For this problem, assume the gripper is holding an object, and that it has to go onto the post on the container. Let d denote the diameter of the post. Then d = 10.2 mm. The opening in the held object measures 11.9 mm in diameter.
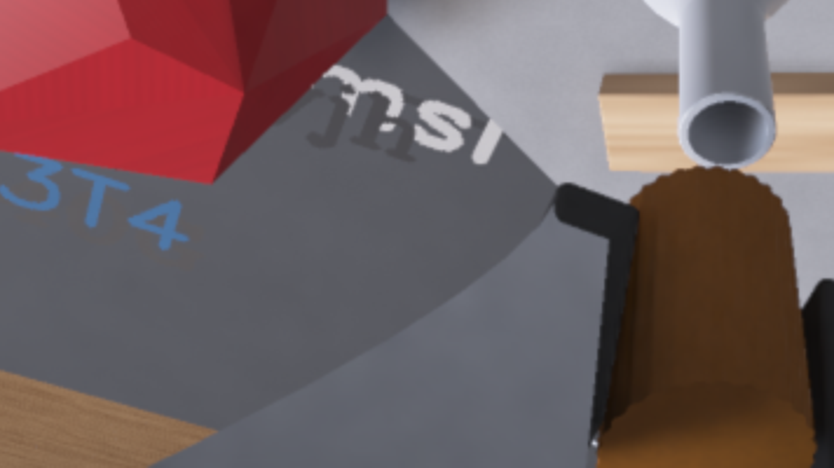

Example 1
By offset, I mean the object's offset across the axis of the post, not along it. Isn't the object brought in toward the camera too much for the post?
No

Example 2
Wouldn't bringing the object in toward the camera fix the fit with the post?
Yes

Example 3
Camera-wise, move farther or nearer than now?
Nearer

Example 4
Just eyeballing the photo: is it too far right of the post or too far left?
It's too far left.
